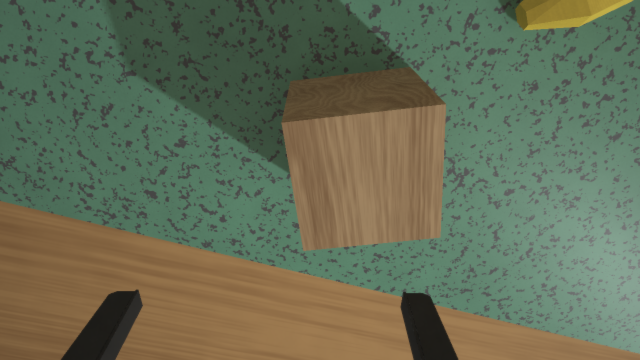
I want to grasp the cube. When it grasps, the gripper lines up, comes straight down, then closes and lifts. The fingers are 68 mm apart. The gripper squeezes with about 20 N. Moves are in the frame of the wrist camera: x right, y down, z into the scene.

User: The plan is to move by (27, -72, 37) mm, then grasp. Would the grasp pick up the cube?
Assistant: No.

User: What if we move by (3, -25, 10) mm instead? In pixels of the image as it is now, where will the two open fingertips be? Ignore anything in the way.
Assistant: (166, 197) and (404, 200)

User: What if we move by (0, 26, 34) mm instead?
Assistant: (186, 342) and (381, 343)

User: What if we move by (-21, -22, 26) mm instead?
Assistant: (113, 205) and (322, 207)

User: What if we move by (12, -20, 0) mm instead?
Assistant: (187, 222) and (447, 225)

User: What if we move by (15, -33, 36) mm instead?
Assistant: (229, 172) and (421, 175)

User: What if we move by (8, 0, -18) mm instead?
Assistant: (138, 323) and (455, 325)

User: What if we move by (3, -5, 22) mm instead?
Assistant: (183, 260) and (397, 262)

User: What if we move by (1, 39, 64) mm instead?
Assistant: (214, 342) and (373, 343)
